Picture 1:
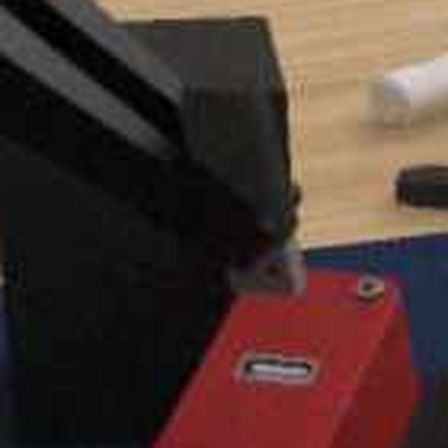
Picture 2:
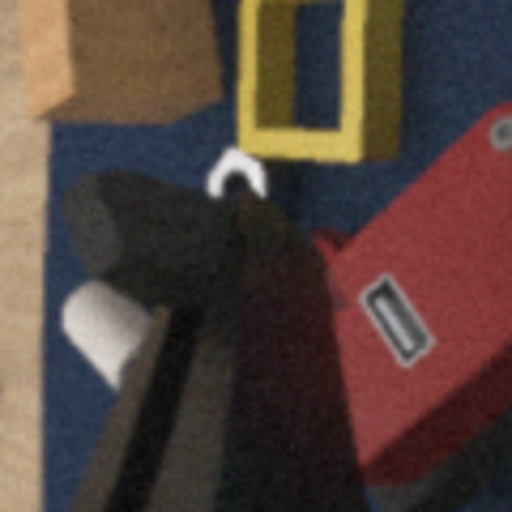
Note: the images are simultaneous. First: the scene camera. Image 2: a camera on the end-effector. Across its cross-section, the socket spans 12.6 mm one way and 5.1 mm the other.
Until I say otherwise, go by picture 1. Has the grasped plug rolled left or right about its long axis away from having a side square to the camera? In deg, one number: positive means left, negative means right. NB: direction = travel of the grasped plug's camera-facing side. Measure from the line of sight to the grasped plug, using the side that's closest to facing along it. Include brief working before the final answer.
Across its tip, its midline runs from (237, 283) to (302, 292)
Square to the camera, that would run from (234, 296) to (305, 279)
So it's rolled about 32° left
Answer: +32
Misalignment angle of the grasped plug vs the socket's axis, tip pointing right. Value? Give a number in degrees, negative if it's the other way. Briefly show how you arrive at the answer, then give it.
Tip at (270, 287)
30 mm back along its center line: (232, 141)
If it were straight, that would be at (236, 143)
The difference has a component of 3.4 px left
At about 6.32 px/mm, that's 3.4 / 6.32 = 0.5 mm
Its tail end leans asin(0.5 / 30) = 1° that way, so its tip points right
Answer: +1
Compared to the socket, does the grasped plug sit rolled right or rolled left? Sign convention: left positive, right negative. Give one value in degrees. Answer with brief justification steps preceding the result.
Across its tip, its midline runs from (237, 283) to (302, 292)
Matched to the socket, that would run from (236, 285) to (303, 290)
So it's rolled about 4° left
Answer: +4
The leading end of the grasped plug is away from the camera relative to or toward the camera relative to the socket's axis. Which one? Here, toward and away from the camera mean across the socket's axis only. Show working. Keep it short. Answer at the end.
Picture 1: tip at (270, 287), socket at (276, 369)
Picture 2: tip at (318, 276), socket at (396, 319)
Let g be the gap along the axis, d the offset away from picture 1's camera, and s the offset to the right in picture 1
s ≈ 2.0 mm
In picture 1 it looks 13.4 mm out along the axis: 0.77 g + 0.64 d = 13.4
In picture 2 it looks -3.4 mm across the axis (down is positive): 0.98 d - 0.2 s = -3.4
Solving: g = 19.9 mm, d = -3.1 mm
Answer: toward
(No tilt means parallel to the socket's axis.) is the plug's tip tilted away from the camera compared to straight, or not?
no
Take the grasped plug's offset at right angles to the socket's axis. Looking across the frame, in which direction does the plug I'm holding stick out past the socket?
To the right.
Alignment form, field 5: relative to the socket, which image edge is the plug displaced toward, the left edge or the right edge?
Right edge
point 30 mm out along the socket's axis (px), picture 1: (244, 232)
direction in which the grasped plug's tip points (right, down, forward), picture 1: [0.09, 0.73, 0.68]
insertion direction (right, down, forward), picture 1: [0.06, 0.72, 0.69]
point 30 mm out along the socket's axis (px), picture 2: (275, 292)
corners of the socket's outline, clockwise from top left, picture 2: (362, 298), (386, 276), (431, 342), (405, 364)
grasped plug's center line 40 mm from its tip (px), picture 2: (101, 228)
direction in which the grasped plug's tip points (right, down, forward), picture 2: [0.54, 0.26, 0.80]
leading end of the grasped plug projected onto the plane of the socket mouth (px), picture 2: (393, 295)
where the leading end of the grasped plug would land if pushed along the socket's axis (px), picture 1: (290, 377)
